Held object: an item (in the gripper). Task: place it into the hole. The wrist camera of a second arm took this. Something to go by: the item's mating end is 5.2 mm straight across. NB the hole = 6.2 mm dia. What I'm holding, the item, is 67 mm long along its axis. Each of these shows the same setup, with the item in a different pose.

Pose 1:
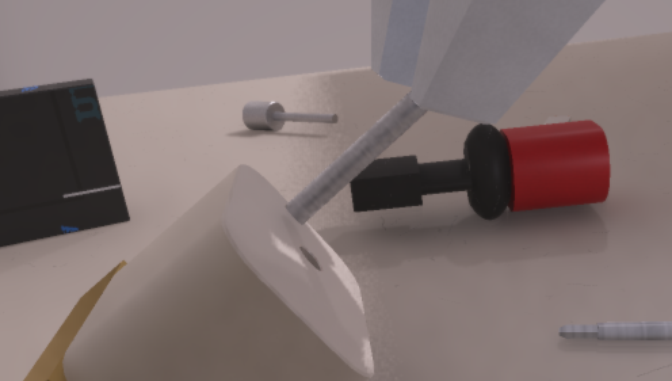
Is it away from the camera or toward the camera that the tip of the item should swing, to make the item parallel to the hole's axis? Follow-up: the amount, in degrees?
6 deg away
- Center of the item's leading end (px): [293, 215]
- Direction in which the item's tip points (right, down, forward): [-0.75, 0.66, 0.06]

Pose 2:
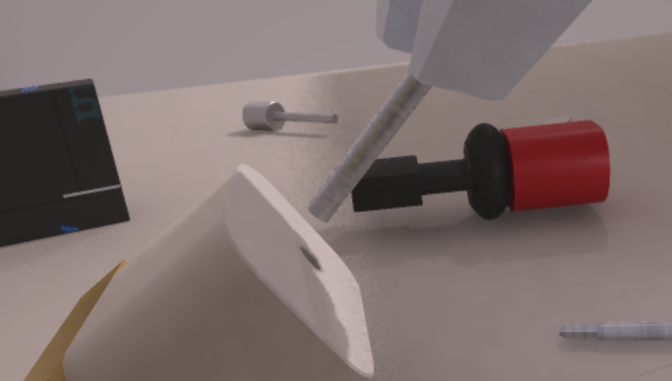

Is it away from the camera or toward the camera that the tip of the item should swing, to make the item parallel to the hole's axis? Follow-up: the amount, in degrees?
7 deg toward
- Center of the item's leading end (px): [317, 213]
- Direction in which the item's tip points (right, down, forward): [-0.62, 0.73, 0.30]

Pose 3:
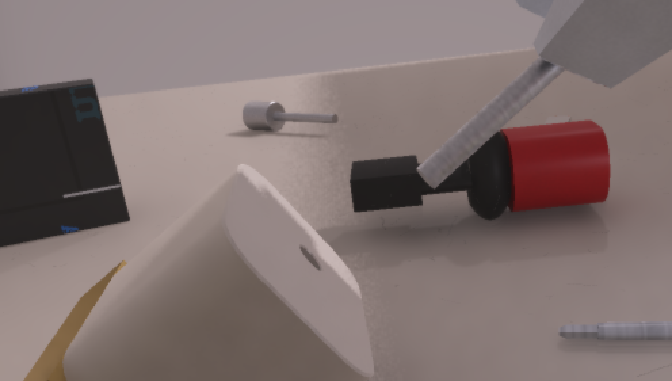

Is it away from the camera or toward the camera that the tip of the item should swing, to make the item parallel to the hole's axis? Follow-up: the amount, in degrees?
10 deg away
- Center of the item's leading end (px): [425, 178]
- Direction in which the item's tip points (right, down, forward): [-0.74, 0.67, -0.01]

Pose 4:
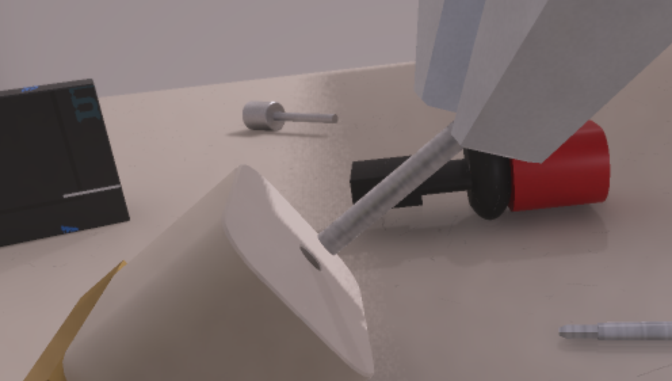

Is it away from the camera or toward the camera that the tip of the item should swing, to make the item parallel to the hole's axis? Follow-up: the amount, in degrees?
0 deg
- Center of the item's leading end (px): [326, 245]
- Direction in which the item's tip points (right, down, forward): [-0.77, 0.62, 0.15]

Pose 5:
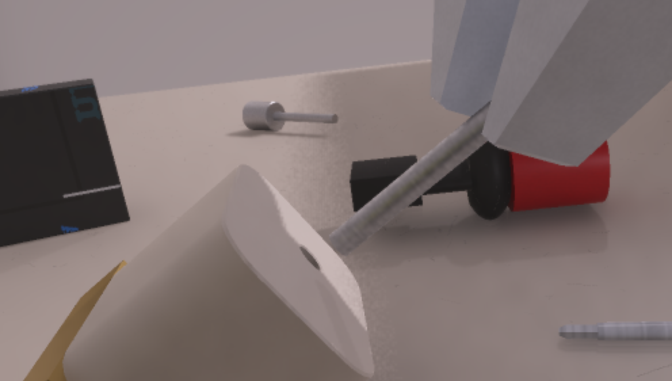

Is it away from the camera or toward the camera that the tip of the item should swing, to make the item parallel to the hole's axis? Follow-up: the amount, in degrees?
7 deg toward
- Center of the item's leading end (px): [338, 245]
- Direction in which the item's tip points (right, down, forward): [-0.76, 0.59, 0.27]

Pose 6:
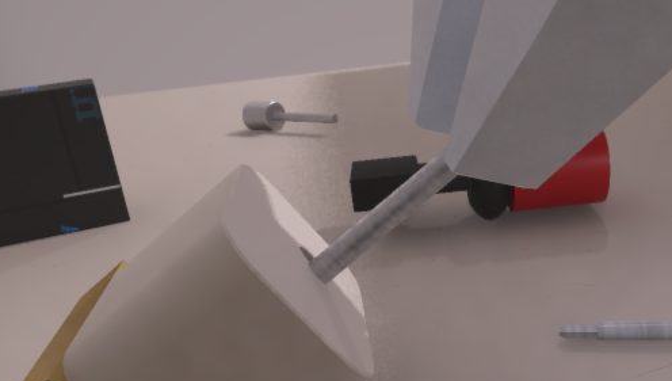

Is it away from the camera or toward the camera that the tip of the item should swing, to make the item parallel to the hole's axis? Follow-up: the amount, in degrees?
2 deg away
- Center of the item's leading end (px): [317, 273]
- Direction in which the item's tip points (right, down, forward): [-0.77, 0.63, 0.12]

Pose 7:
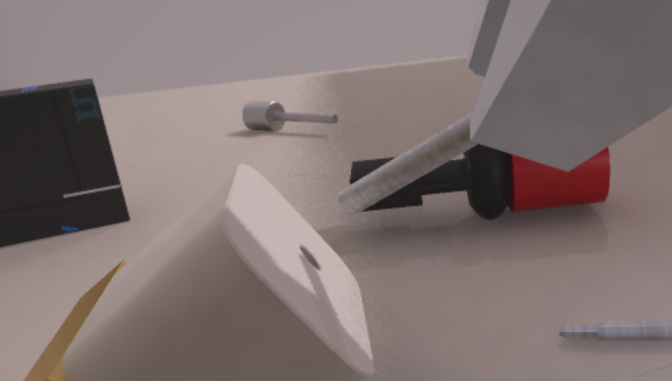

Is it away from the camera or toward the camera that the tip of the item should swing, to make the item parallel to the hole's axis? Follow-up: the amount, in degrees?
20 deg toward
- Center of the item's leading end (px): [346, 203]
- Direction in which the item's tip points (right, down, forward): [-0.80, 0.39, 0.46]

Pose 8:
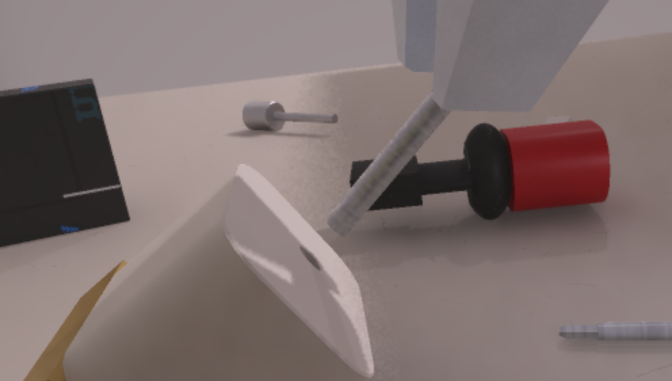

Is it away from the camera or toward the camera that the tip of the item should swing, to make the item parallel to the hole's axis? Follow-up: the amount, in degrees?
6 deg toward
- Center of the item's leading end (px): [335, 227]
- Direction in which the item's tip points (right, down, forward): [-0.65, 0.71, 0.28]
